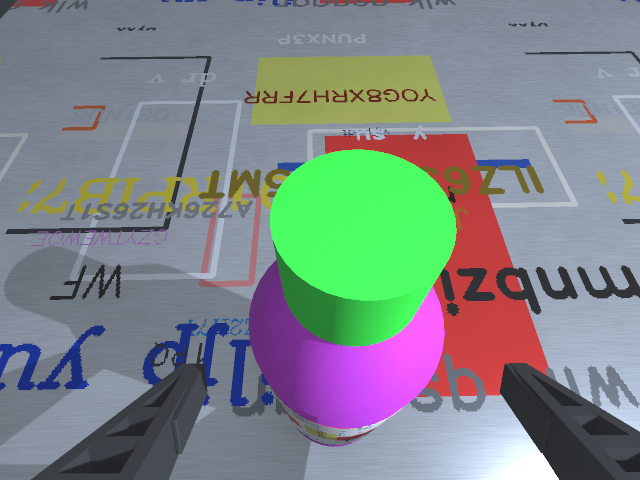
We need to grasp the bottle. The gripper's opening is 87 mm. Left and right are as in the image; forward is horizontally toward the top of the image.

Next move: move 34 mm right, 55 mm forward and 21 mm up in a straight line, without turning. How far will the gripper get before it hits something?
About 32 mm
